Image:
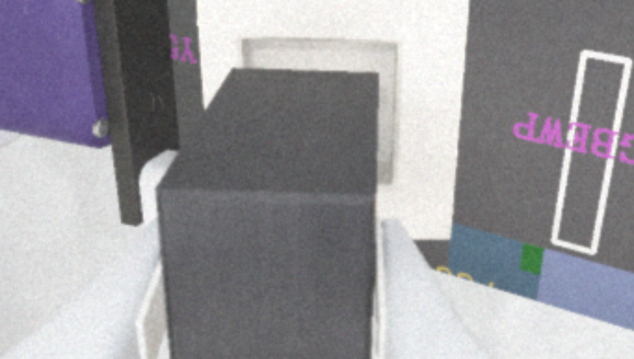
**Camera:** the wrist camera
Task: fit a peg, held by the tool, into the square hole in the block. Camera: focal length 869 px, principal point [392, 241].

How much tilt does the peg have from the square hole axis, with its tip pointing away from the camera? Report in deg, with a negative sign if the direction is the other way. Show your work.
If it were straight, the peg would be seen about 22° from end-on
It's seen about 19° from end-on
Its rear end leans 22 - 19 = 3° toward the camera, so its tip points away from the camera
Answer: 3

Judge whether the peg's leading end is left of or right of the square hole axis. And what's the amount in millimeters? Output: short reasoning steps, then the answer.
Tip at [306, 138], square hole at [320, 117]
Gap along the axis ≈ 9.4 mm
Pushed straight in, it lands at [308, 122]
Its miss has a component of 10.6 px left
Scale that way ≈ 4.68 px/mm
Offset = 10.6 / 4.68 = 2.3 mm
Answer: left, 2.3 mm

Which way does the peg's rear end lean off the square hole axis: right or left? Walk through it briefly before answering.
Tip at [306, 138]
50 mm back along its center line: [280, 243]
If it were straight, that would be at [290, 259]
The difference has a component of 11.7 px left
At about 6.52 px/mm, that's 11.7 / 6.52 = 1.8 mm
Its rear end leans asin(1.8 / 50) = 2° that way, so its tip points right
Answer: left

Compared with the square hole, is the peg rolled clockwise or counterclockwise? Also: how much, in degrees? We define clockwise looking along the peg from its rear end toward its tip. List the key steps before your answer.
Across its tip, its midline runs from [240, 136] to [372, 140]
Matched to the square hole, that would run from [240, 136] to [372, 140]
So it's rolled about 0°
Answer: 0°

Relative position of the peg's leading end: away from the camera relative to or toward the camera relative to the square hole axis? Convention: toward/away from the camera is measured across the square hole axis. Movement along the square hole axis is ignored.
away

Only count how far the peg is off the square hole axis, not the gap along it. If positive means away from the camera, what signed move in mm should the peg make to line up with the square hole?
-1.5 mm
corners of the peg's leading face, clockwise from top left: [237, 71], [374, 75], [370, 201], [243, 197]
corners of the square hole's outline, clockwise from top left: [240, 40], [398, 44], [392, 186], [247, 184]
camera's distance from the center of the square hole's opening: 18.9 cm
